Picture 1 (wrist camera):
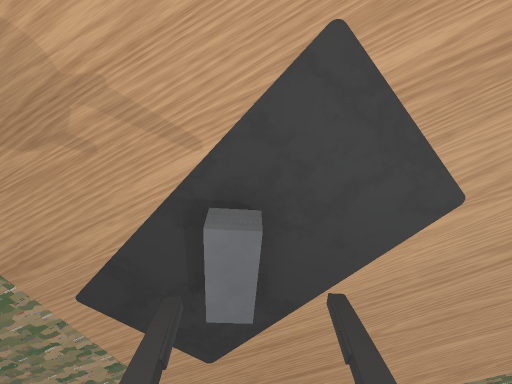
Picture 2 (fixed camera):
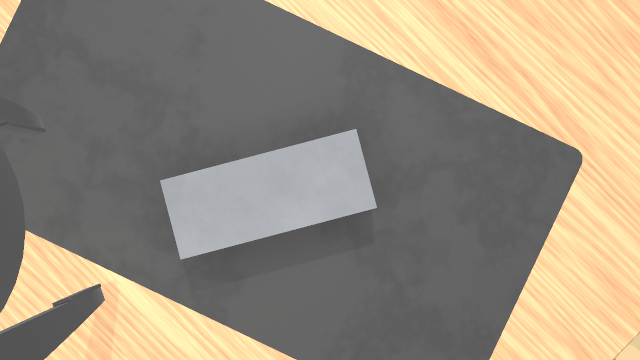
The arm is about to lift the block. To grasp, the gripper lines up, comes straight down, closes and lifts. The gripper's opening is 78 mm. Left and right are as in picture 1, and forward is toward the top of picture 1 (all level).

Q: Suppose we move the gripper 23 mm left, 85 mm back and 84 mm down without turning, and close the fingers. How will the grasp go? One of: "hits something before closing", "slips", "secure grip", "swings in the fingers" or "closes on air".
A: closes on air
